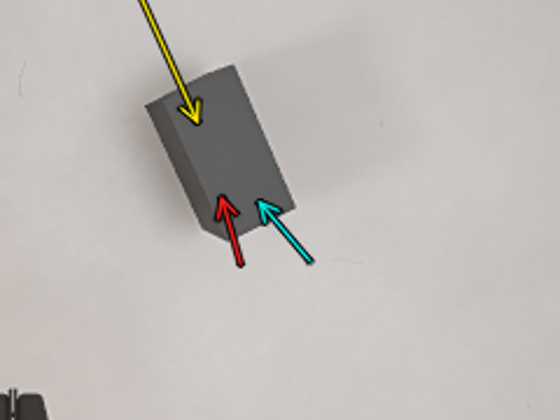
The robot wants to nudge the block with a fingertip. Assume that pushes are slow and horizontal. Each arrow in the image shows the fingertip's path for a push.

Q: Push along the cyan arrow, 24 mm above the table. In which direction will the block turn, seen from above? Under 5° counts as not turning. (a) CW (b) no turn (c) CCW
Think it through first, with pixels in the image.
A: The push goes from (309, 261) to (260, 202).
In the image, it goes mostly up.
The center of mass is at (216, 154).
The push's line passes through the center of mass.
Pushing up, through the center of mass, slides it with almost no turn.
Answer: b
